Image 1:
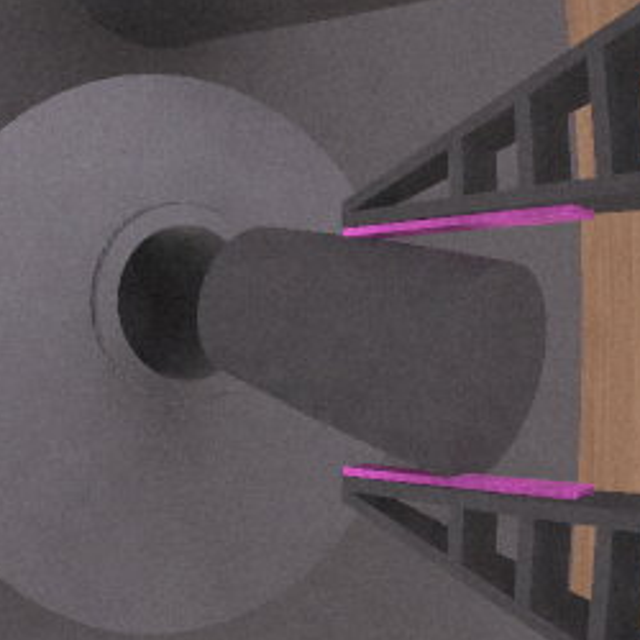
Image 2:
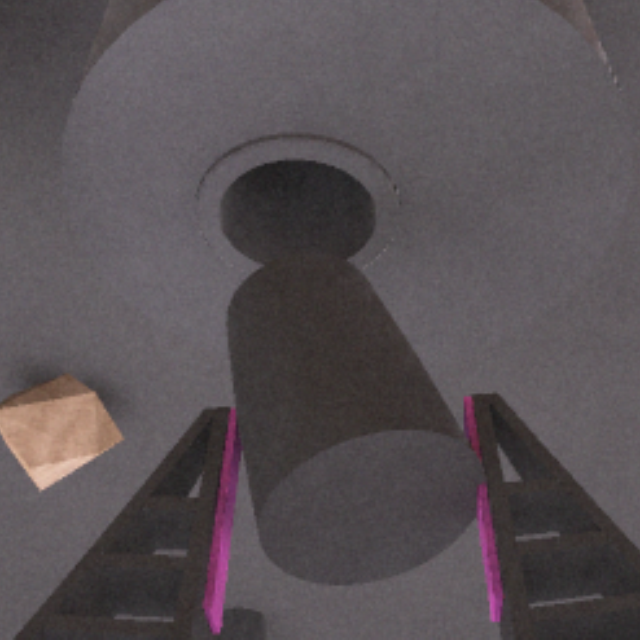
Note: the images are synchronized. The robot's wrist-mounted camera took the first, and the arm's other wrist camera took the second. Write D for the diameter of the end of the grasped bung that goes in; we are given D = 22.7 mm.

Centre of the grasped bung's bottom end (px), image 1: [255, 302]
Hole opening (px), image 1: [188, 302]
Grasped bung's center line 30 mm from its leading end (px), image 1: [447, 360]
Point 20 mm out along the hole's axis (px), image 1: [263, 295]
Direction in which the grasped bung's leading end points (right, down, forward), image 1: [-0.62, -0.24, 0.75]
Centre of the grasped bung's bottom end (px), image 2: [301, 316]
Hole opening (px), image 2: [297, 218]
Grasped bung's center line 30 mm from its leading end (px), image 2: [360, 475]
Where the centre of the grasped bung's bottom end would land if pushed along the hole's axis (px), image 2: [303, 218]
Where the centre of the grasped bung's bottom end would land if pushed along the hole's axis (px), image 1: [188, 308]
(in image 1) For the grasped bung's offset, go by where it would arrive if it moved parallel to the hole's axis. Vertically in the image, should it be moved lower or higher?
Higher
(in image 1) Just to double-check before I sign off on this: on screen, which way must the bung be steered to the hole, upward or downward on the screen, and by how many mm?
Upward, 0.8 mm
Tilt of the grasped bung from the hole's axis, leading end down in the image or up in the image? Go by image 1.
Up
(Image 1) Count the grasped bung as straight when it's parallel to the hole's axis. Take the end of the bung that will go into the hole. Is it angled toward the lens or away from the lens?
Toward the lens
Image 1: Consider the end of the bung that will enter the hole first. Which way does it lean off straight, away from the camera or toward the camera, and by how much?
Toward the camera, 11.4°
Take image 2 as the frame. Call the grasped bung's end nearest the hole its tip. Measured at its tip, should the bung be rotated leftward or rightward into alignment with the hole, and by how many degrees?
Rightward, 12.5°
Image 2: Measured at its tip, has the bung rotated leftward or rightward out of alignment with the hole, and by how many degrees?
Leftward, 12.5°
